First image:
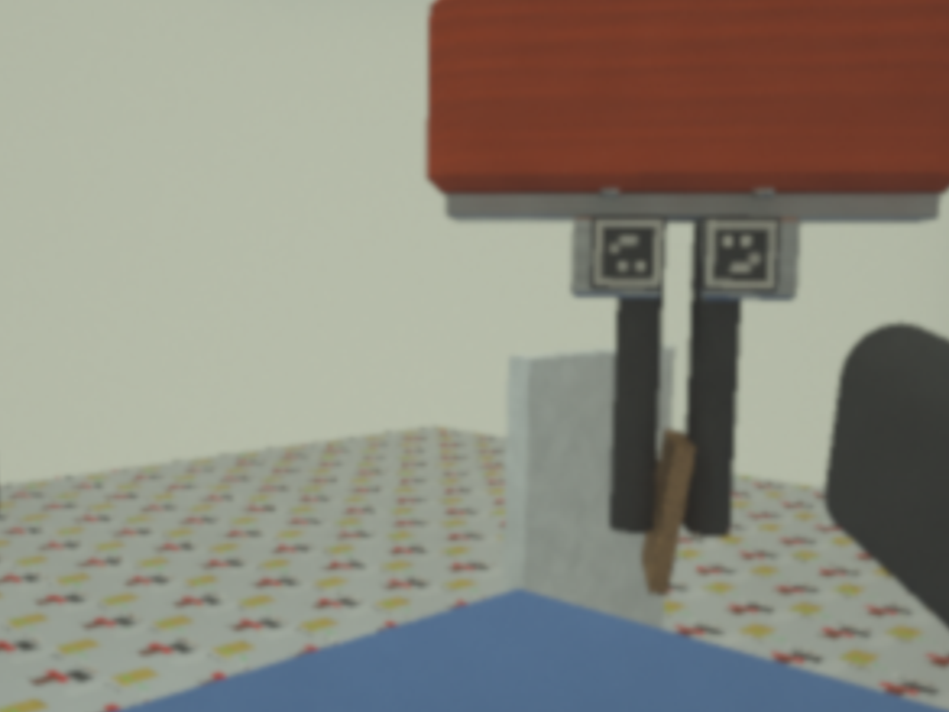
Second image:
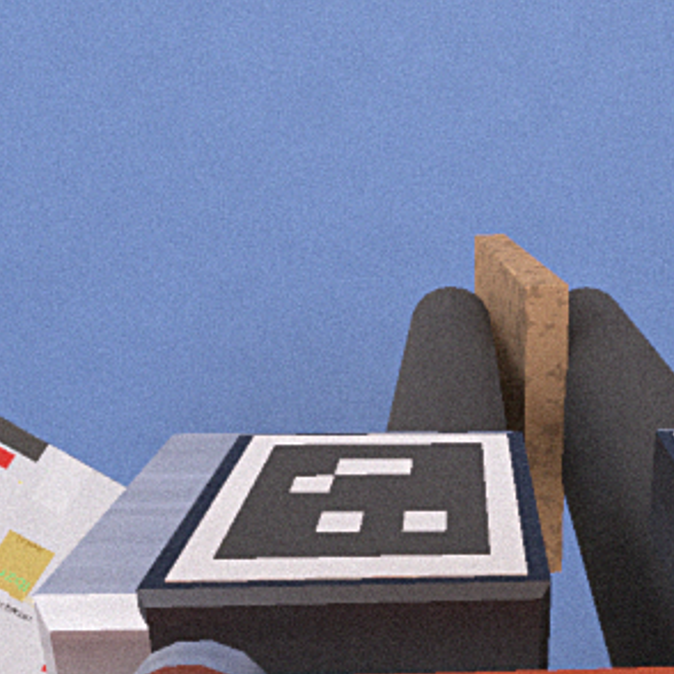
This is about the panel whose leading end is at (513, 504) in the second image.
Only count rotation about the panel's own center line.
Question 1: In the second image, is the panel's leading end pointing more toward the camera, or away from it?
Away
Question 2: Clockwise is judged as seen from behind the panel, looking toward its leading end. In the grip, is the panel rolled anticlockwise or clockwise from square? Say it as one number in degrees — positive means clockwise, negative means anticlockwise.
-7.7
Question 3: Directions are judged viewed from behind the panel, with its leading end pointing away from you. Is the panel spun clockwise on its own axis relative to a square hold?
No
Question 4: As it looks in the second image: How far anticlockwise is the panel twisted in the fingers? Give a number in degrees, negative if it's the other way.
7.7
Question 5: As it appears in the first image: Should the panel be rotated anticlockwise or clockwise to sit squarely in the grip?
Anticlockwise
